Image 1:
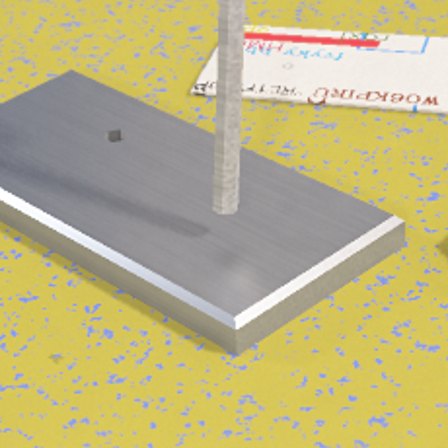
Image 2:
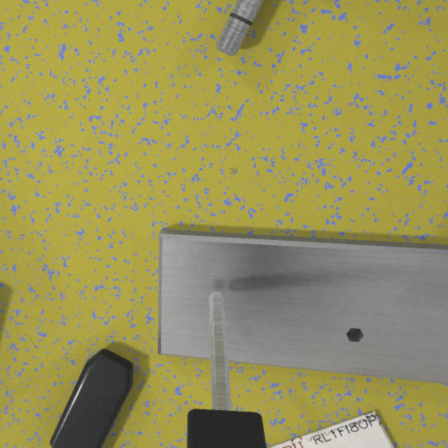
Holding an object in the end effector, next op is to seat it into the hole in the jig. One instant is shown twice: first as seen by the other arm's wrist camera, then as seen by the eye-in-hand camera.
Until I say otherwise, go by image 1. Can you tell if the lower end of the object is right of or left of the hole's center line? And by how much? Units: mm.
Right, 17.6 mm
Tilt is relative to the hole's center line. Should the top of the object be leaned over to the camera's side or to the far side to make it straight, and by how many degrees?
To the camera's side, 13 degrees.
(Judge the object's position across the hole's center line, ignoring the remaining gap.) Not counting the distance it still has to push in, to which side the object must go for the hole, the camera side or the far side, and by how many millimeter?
To the far side, 36.9 mm.
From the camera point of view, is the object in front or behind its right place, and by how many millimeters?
In front, 36.9 mm
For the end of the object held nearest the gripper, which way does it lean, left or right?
right
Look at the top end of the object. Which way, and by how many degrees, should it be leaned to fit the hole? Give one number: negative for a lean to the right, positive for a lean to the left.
+6°
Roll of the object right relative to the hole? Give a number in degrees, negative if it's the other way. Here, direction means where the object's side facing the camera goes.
0
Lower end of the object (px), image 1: [225, 211]
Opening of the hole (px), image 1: [116, 135]
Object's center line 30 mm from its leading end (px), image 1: [231, 31]
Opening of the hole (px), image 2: [354, 335]
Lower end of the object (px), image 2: [216, 296]
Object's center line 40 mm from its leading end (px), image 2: [221, 396]
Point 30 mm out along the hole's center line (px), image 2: [374, 389]
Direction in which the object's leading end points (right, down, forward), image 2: [0.12, -0.45, 0.88]
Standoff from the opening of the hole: 5.0 mm
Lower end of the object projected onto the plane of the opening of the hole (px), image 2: [217, 290]
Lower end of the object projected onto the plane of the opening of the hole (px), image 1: [227, 236]
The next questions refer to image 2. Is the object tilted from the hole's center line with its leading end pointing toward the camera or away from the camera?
Toward
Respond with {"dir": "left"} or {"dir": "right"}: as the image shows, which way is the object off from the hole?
{"dir": "left"}
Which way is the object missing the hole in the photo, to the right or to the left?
It's missing it to the left.
